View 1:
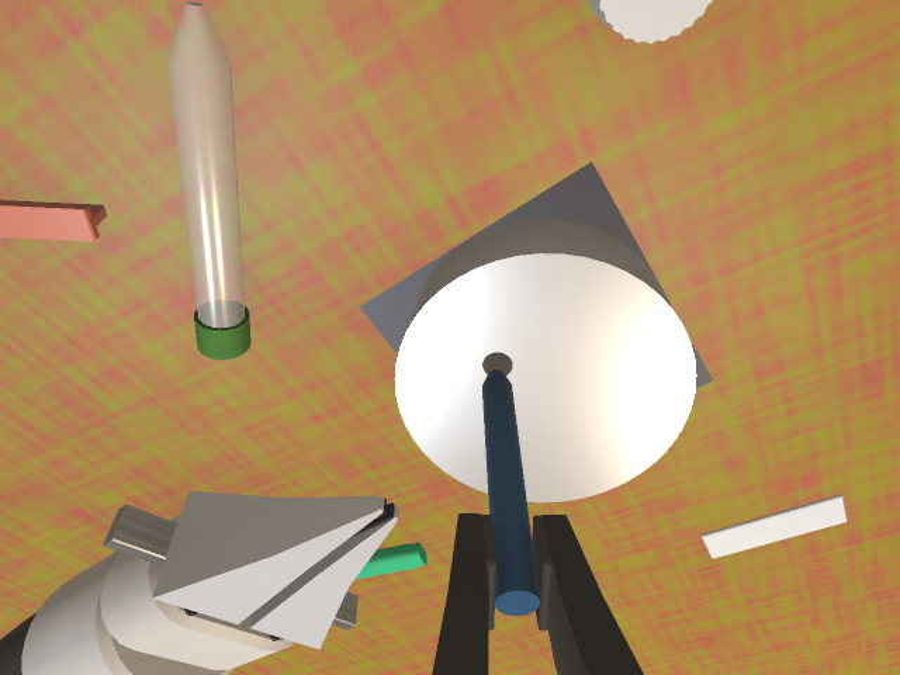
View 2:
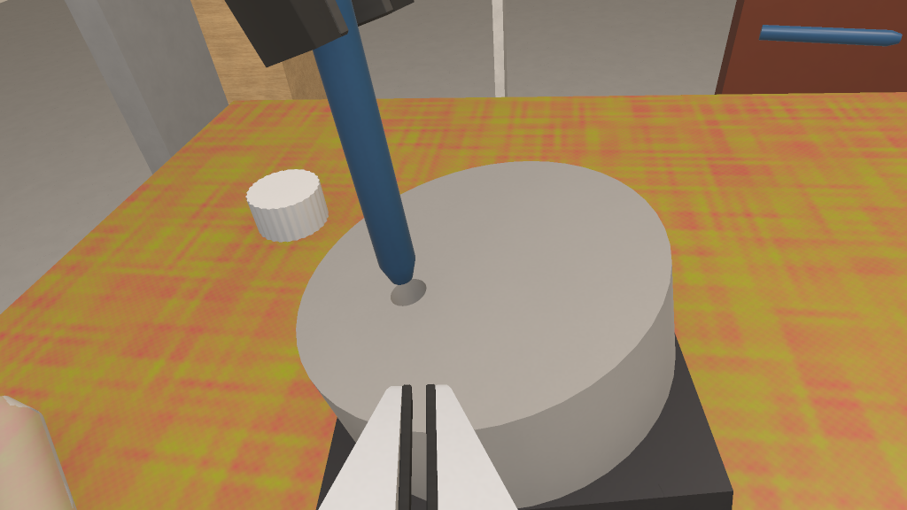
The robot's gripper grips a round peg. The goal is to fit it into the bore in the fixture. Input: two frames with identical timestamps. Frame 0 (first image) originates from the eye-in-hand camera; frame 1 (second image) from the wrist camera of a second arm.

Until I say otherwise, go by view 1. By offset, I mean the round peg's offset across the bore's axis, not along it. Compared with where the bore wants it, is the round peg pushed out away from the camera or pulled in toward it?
Pushed out
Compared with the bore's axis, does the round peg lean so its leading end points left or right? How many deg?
5° left
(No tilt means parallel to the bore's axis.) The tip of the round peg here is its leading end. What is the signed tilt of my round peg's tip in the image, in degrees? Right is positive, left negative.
-5°
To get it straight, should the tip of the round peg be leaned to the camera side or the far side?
Lean it 5° to the far side.
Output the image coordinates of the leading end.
[496, 376]
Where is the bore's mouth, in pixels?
[497, 365]
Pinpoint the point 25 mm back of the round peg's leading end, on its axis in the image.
[501, 435]
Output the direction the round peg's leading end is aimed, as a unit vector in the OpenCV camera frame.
[0.01, -0.56, 0.83]
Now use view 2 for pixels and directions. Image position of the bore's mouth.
[408, 292]
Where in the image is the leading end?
[401, 277]
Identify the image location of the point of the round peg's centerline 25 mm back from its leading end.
[377, 189]
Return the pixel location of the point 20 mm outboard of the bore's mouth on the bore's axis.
[379, 229]
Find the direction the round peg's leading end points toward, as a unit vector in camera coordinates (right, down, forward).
[0.15, 0.78, 0.61]
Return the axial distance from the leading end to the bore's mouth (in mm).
5.6
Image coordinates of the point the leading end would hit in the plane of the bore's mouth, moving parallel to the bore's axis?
[409, 293]
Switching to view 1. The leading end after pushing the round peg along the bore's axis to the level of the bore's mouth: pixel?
[496, 367]
